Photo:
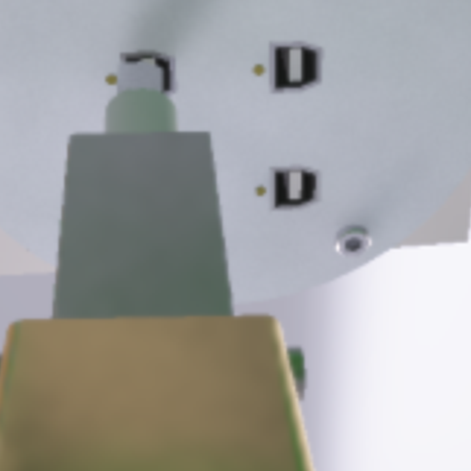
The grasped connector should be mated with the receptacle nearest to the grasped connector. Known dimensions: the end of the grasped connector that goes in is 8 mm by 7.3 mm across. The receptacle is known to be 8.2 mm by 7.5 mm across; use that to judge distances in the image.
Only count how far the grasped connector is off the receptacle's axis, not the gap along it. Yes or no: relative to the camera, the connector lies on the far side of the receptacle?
No
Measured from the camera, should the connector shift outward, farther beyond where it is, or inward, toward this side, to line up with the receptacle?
Outward
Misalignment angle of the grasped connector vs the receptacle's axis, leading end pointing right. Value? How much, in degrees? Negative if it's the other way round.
0
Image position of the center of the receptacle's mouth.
(149, 76)
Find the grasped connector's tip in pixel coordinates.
(140, 82)
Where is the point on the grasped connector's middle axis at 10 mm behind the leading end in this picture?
(140, 112)
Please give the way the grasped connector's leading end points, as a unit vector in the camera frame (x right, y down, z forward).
[-0.03, -0.55, 0.83]
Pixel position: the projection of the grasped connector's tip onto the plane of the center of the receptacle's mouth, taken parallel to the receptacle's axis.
(139, 70)
